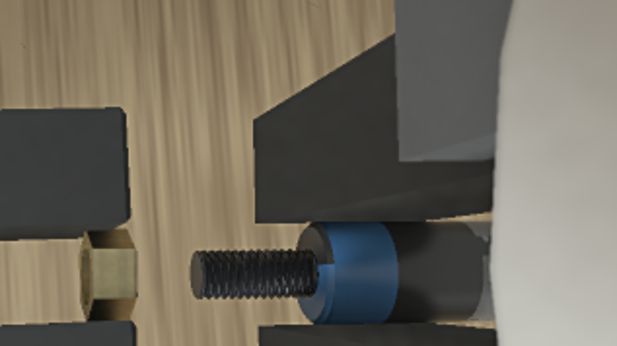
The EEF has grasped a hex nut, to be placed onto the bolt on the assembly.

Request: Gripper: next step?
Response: It's lined up and straight, so guide it straight on.
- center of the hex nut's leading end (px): [129, 275]
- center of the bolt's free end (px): [195, 274]
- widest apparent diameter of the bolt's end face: 49 px
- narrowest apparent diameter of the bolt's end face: 13 px
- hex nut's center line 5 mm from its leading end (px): [86, 275]
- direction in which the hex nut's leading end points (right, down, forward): [0.99, 0.00, 0.12]
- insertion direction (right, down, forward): [0.99, -0.01, 0.12]
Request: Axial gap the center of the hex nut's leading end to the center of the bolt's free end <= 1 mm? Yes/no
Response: no
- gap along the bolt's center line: 8.0 mm
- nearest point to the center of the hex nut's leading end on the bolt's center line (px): [128, 275]
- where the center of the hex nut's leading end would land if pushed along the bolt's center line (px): [196, 274]
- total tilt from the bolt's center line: 0°
